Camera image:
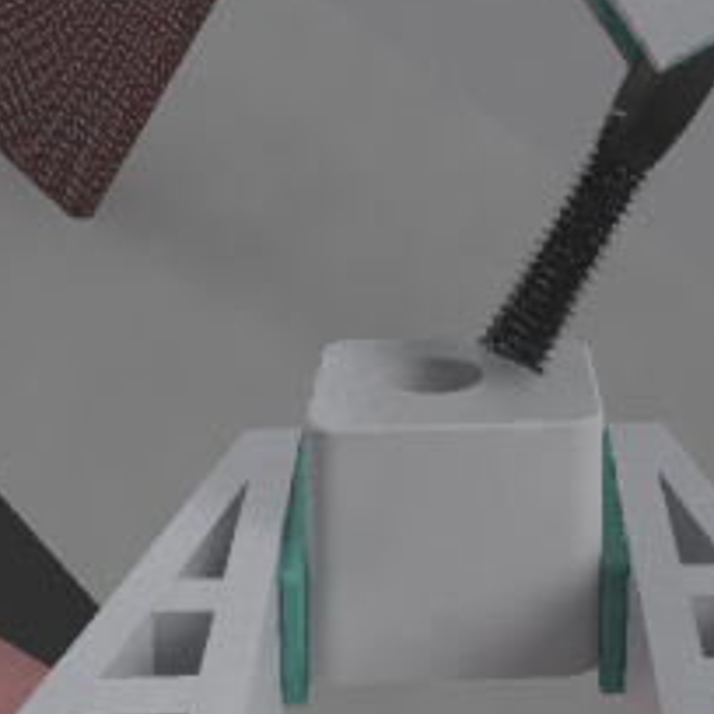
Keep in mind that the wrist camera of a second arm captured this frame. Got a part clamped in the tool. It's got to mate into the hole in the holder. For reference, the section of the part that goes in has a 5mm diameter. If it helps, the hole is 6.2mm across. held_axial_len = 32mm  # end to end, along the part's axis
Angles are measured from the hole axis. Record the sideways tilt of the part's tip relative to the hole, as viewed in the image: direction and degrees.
Left, 30°
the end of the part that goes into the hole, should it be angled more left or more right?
right
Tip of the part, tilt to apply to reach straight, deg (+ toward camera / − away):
-13°
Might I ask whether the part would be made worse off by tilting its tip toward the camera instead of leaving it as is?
Yes
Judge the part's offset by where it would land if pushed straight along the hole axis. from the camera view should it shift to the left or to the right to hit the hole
to the left
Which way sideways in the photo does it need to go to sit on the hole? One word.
left
